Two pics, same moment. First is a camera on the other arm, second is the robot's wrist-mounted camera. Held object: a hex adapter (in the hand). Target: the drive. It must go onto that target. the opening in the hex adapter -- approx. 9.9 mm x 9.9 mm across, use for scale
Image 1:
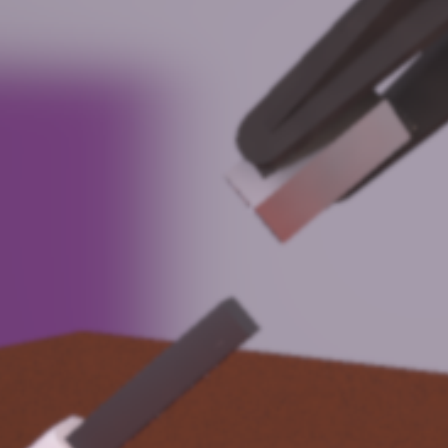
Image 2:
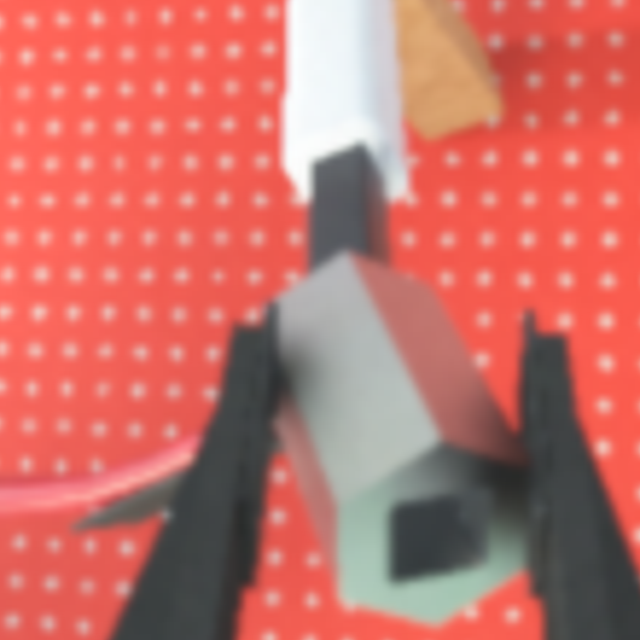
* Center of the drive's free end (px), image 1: [241, 315]
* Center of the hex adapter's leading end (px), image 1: [252, 210]
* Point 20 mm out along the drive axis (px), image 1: [311, 255]
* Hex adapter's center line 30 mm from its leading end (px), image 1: [358, 123]
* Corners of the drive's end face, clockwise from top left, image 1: [220, 301], [233, 295], [261, 328], [249, 336]
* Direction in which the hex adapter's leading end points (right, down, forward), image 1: [-0.75, 0.64, -0.16]
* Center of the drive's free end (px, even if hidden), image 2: [353, 366]
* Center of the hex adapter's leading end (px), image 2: [346, 336]
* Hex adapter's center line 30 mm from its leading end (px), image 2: [421, 497]
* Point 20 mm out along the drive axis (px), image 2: [356, 476]
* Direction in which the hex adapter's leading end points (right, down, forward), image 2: [-0.27, -0.49, 0.83]
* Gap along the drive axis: 15.1 mm
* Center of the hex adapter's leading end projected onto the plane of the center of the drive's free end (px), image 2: [344, 257]
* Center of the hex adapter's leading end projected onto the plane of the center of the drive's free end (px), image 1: [201, 255]
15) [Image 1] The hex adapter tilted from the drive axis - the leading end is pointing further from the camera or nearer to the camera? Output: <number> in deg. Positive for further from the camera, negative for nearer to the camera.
-14
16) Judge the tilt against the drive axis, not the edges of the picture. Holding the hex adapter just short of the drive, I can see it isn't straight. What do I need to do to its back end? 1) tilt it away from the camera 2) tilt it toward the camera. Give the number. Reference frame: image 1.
2
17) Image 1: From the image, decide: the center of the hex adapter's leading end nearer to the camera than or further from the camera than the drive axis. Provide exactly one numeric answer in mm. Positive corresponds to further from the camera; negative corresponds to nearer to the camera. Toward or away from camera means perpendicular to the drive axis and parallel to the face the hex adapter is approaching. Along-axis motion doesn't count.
7.4
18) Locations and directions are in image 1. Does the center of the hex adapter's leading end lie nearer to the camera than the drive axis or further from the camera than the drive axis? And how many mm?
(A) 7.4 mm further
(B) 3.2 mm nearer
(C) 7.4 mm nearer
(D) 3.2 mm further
A
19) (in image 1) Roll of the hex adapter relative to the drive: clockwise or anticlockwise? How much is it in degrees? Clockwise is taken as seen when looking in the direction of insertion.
Clockwise, 24°
